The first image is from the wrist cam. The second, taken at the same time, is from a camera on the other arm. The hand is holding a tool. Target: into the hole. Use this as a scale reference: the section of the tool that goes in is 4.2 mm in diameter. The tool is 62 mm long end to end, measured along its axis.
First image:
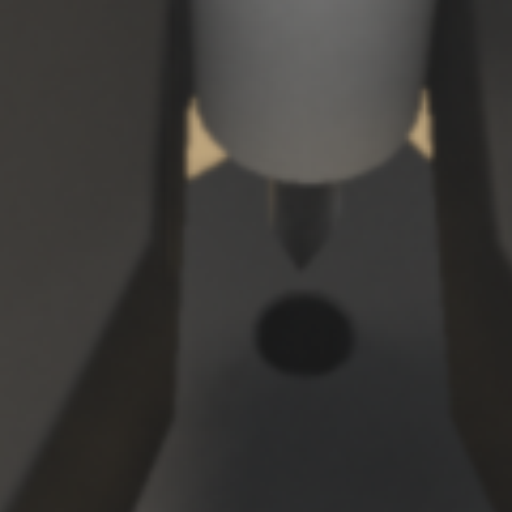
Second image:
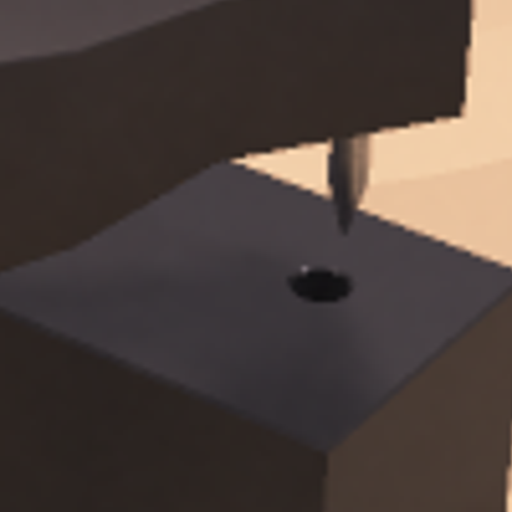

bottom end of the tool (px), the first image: [300, 266]
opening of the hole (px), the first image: [304, 333]
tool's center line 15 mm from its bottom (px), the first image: [306, 143]
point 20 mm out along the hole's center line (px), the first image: [312, 181]
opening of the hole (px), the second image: [321, 283]
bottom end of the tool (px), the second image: [344, 232]
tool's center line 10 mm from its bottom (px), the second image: [350, 148]
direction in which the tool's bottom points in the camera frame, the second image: [-0.03, 0.85, 0.53]
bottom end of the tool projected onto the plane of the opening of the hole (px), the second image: [340, 278]
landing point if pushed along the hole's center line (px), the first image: [299, 304]
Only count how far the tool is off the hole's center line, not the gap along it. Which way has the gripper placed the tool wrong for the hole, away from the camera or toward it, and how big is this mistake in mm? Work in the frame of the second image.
Away from the camera, 1.2 mm.
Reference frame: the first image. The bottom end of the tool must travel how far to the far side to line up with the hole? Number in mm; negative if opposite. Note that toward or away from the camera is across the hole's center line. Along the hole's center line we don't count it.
-2.3
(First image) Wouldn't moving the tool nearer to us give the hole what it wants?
Yes
